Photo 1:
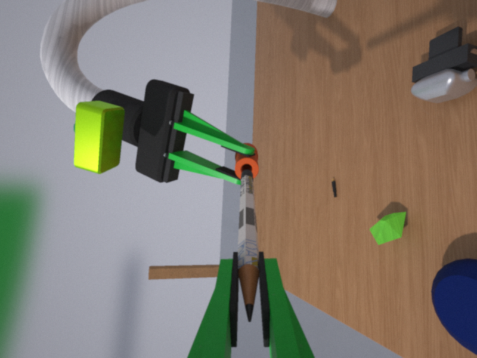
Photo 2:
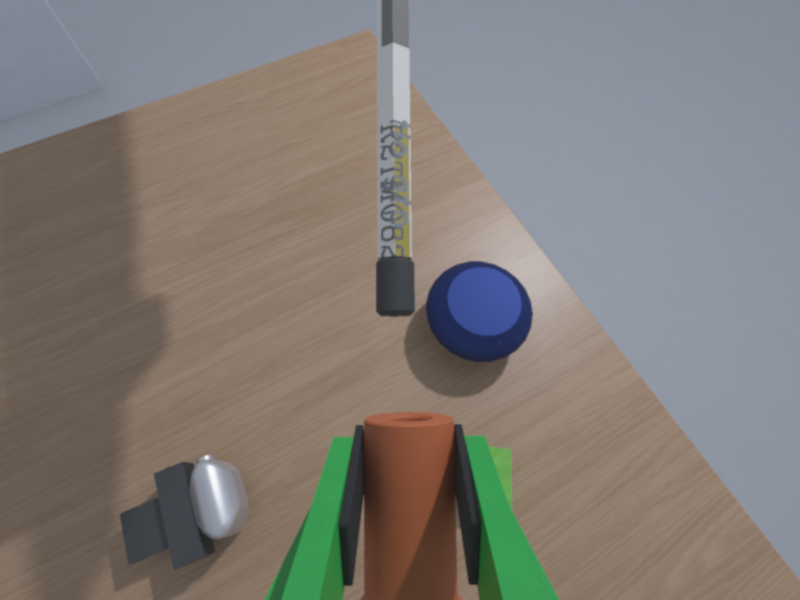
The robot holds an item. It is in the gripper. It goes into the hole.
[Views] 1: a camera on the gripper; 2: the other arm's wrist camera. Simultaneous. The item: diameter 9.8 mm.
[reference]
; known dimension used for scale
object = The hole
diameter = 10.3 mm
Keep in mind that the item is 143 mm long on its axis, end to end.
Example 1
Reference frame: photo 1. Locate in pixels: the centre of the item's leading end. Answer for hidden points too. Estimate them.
[247, 174]
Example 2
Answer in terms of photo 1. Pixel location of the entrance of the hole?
[246, 169]
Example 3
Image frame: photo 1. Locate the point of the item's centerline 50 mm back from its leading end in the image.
[247, 199]
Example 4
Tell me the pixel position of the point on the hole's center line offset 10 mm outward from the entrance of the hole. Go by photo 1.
[246, 172]
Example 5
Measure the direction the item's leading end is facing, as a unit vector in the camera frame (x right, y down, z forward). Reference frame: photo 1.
[0.02, -0.33, 0.94]
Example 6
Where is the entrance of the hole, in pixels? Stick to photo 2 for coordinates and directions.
[408, 417]
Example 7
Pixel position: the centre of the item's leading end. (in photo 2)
[395, 315]
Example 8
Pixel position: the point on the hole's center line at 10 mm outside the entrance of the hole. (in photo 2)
[408, 376]
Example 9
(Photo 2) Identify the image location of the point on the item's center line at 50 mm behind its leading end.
[394, 126]
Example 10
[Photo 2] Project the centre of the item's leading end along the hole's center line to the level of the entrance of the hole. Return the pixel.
[396, 418]
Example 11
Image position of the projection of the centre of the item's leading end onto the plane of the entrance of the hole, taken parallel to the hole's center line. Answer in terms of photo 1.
[246, 166]
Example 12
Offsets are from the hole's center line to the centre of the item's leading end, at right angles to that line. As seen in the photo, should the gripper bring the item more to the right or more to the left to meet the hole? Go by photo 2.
It should bring it more to the right.
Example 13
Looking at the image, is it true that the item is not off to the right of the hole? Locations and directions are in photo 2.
Yes
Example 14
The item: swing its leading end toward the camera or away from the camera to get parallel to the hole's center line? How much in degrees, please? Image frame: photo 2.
0 deg
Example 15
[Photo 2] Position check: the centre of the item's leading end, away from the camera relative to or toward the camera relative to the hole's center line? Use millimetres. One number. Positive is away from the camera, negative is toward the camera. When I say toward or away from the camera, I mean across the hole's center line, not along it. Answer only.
-1
